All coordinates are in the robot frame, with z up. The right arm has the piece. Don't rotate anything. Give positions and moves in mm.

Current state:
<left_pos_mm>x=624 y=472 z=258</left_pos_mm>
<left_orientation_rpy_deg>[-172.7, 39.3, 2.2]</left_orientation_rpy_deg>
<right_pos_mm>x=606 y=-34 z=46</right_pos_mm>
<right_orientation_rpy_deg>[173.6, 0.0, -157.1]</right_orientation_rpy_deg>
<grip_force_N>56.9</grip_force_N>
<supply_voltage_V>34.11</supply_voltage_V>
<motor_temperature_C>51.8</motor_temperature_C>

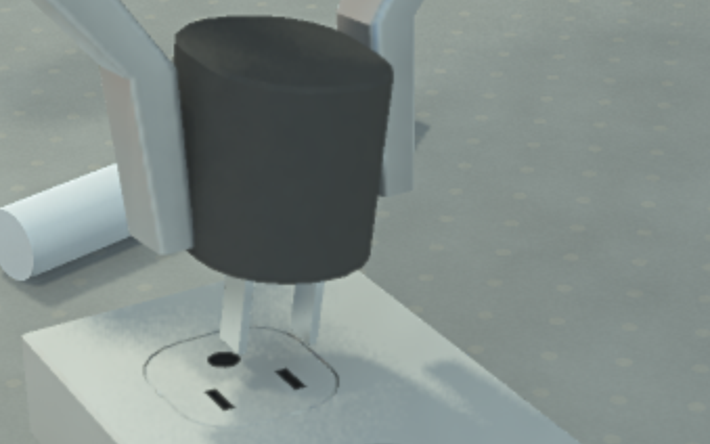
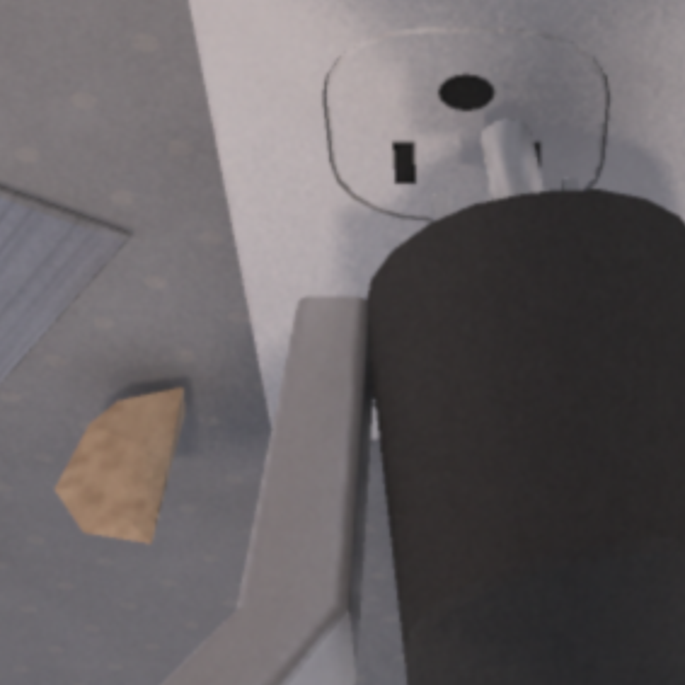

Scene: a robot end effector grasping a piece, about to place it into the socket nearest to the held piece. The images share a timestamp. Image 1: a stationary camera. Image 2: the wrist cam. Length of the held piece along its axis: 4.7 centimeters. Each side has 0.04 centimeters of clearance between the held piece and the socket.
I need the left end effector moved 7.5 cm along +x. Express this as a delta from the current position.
x=75 y=0 z=0

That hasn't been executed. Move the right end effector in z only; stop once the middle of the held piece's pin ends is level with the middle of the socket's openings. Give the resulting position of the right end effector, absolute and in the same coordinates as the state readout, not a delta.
x=606 y=-34 z=40
